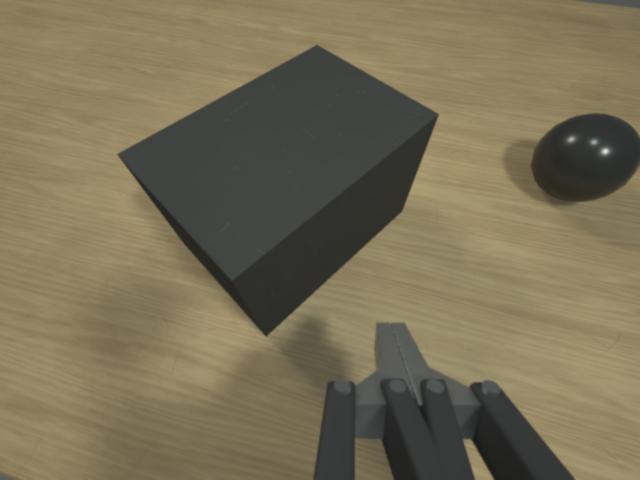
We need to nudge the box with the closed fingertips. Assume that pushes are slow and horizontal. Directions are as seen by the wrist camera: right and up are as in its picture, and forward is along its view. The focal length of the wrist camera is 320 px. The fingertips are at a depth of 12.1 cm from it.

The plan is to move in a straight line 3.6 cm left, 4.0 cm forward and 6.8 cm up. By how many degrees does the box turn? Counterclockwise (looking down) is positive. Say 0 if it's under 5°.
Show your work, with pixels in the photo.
The push goes from (389, 336) to (300, 177).
In the photo, it goes mostly up.
The center of mass is at (291, 189). Projected to the push's height, it's at (287, 150).
The push's line passes through the center of mass.
Pushing up, through the center of mass, slides it with almost no turn.
Answer: 0
